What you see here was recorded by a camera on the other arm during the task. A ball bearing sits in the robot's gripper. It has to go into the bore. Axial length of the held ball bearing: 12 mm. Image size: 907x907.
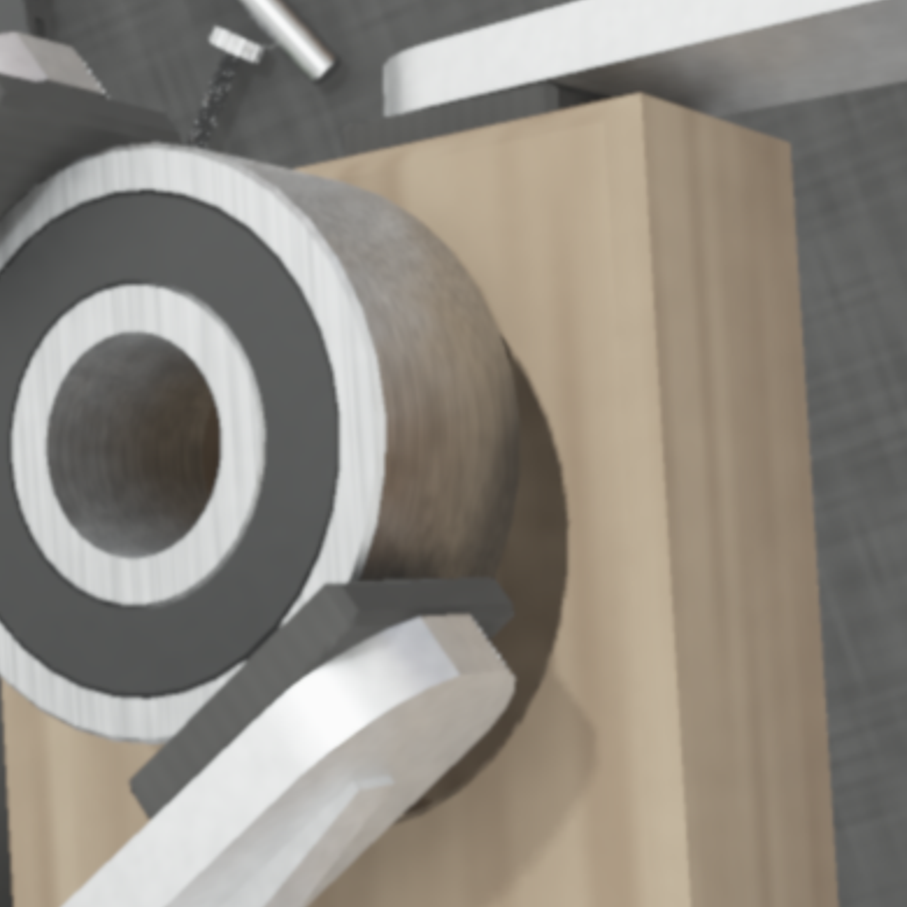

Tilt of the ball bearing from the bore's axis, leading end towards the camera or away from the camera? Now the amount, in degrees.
4° away
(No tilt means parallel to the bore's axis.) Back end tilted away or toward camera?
toward
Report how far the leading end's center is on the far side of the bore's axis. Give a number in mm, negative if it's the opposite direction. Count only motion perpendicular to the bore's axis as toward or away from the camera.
2.3
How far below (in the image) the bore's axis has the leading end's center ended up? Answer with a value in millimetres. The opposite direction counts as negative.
-4.7
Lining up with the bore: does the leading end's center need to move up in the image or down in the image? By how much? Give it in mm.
4.7 mm down
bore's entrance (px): (327, 544)
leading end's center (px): (284, 453)
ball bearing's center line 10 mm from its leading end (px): (164, 446)
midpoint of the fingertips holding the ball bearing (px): (251, 338)
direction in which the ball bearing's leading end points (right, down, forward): [0.51, -0.03, 0.86]
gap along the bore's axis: 1.1 mm
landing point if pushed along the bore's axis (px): (297, 453)
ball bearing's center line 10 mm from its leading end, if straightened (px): (154, 444)
